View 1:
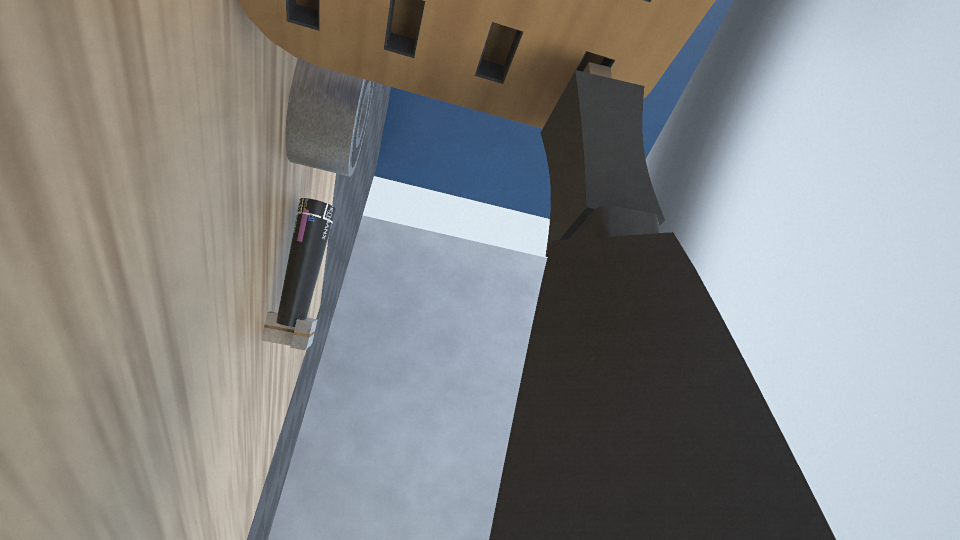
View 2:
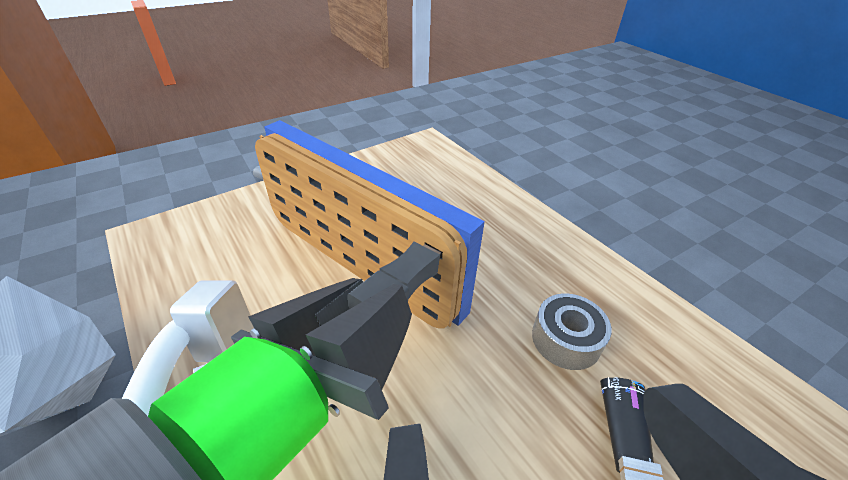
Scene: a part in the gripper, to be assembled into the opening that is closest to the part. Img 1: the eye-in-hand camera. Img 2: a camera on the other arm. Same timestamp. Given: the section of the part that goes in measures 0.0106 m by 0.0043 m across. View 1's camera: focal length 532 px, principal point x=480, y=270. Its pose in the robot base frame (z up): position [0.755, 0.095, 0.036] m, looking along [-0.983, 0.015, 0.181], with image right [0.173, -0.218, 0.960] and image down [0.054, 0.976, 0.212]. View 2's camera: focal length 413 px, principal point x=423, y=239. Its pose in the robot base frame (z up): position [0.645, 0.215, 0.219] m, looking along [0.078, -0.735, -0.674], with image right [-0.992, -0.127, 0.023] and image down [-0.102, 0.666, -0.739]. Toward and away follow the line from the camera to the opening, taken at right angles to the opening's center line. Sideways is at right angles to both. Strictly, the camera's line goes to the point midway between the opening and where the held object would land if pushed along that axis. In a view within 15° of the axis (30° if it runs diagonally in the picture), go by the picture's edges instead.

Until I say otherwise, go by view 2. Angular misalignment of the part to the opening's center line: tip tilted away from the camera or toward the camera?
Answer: away

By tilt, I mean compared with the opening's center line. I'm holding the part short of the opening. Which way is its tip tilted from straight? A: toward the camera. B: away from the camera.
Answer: B

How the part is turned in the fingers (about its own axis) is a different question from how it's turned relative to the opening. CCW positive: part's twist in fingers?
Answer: -25°
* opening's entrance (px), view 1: x=586, y=81
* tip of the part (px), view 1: x=586, y=84
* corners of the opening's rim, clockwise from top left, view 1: x=587, y=53, x=612, y=61, x=585, y=106, x=562, y=99
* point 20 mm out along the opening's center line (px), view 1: x=587, y=160
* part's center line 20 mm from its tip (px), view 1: x=594, y=170
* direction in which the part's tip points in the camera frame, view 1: [0.02, -0.90, 0.44]
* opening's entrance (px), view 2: x=433, y=250
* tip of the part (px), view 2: x=432, y=251
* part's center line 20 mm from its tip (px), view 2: x=410, y=270
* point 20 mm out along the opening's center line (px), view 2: x=409, y=271
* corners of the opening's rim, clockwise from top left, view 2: x=425, y=242, x=442, y=252, x=441, y=259, x=424, y=249
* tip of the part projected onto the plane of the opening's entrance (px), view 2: x=433, y=250
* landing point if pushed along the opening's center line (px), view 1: x=586, y=81

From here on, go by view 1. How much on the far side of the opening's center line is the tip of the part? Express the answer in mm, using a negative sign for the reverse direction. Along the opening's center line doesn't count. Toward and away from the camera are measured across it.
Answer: 0
